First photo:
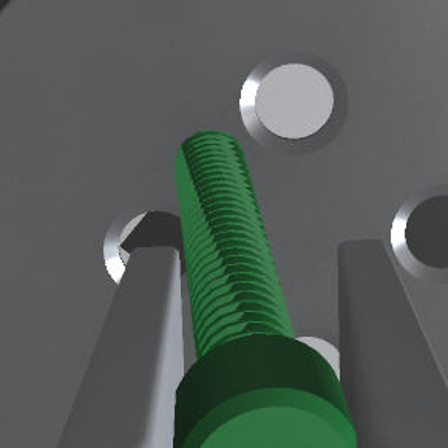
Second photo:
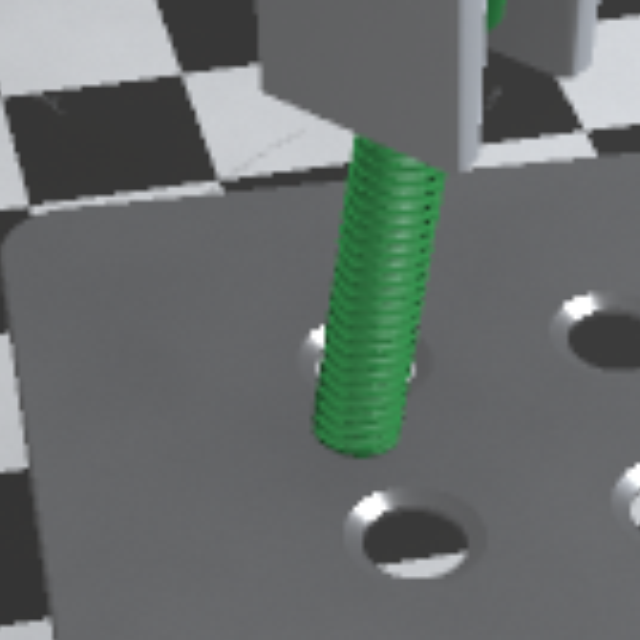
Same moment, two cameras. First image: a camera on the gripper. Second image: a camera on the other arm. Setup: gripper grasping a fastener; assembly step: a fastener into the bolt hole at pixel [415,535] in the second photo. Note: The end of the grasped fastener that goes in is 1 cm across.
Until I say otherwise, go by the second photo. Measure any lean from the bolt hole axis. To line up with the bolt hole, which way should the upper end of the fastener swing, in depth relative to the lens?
Toward the lens

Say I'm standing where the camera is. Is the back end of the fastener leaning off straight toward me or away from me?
Away

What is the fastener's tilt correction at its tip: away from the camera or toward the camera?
The tip needs 3° away from the camera.

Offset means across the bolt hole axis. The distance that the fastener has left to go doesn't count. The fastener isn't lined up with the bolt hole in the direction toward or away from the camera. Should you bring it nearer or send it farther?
Nearer

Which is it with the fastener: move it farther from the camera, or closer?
Move it closer to the camera, 14 mm.

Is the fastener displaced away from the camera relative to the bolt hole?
Yes

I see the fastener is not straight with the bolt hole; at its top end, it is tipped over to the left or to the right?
It is tipped to the right.

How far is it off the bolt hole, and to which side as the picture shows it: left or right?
7 mm to the left

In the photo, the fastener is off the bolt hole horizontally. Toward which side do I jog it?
The right side
